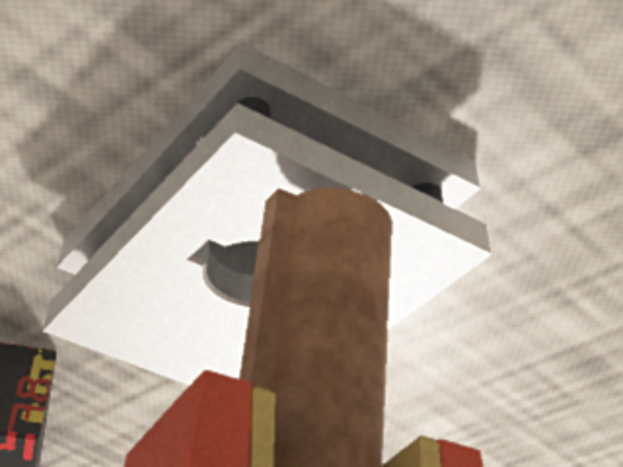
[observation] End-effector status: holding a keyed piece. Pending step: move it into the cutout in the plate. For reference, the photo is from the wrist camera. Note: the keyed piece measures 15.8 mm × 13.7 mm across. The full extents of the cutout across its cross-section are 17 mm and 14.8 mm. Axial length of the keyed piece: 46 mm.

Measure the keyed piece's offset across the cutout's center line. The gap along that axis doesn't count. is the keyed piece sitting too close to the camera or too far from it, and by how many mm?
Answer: too close to the camera, 18.7 mm
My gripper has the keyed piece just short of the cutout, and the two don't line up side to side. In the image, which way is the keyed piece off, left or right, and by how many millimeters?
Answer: Right, 10.0 mm
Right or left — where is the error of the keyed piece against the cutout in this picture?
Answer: Right
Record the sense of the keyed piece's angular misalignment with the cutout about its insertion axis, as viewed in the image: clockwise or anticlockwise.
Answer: anticlockwise
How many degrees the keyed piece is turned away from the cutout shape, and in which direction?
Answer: 6.6° counterclockwise
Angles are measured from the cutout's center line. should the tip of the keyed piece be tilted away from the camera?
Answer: yes
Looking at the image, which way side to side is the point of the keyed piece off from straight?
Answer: Right
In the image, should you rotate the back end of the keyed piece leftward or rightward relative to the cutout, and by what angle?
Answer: Rightward, 5.6°
